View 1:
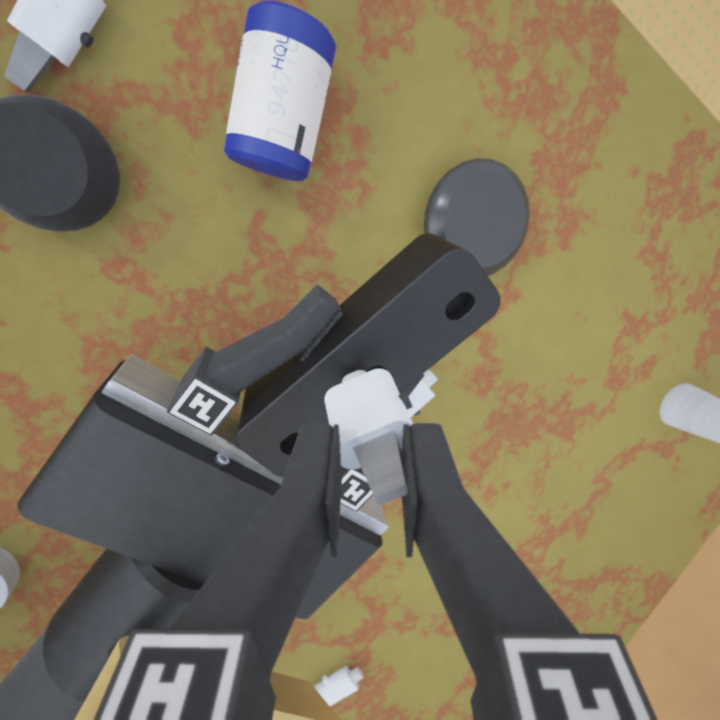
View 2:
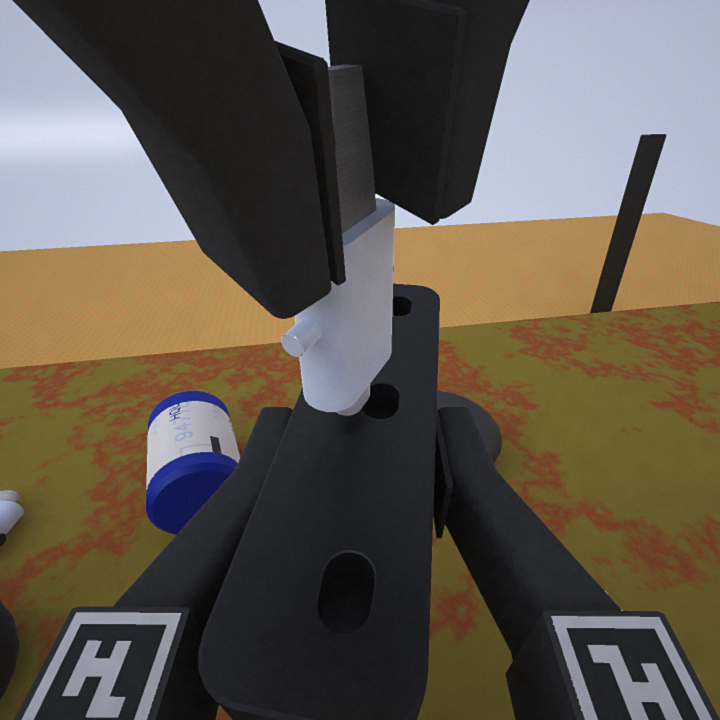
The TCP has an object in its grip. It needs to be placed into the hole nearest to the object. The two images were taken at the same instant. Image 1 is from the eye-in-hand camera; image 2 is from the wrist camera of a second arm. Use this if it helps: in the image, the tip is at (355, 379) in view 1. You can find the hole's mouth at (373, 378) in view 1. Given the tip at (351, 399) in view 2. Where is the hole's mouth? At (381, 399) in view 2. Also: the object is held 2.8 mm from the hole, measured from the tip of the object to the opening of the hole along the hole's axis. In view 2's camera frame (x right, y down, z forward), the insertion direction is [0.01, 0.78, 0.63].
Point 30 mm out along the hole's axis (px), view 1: (394, 430)
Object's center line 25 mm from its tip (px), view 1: (369, 423)
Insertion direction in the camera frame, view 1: [-0.16, -0.42, 0.89]
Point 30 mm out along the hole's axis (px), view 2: (384, 260)
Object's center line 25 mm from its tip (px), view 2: (346, 282)
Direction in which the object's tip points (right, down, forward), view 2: [0.01, 0.78, 0.63]
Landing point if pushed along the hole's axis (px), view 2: (351, 410)
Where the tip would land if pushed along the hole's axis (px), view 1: (354, 375)
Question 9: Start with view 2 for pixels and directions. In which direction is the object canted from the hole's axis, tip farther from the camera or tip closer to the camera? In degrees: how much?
0 degrees
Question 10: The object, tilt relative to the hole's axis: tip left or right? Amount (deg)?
0 degrees
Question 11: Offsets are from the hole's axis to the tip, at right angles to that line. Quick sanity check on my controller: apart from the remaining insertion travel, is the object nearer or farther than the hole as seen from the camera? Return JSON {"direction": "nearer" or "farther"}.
{"direction": "nearer"}
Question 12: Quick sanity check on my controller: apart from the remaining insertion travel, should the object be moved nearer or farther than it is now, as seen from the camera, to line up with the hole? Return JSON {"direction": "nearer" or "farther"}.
{"direction": "farther"}
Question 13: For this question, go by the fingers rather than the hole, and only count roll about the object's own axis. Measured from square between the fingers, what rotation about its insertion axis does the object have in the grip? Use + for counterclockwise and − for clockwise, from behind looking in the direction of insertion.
21°
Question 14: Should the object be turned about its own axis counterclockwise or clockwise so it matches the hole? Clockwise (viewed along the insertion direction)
Counterclockwise
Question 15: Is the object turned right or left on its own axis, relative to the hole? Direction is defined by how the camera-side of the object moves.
Left
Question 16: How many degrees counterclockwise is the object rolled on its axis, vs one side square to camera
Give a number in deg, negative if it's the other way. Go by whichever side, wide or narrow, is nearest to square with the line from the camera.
-31
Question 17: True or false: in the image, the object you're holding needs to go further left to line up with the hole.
False
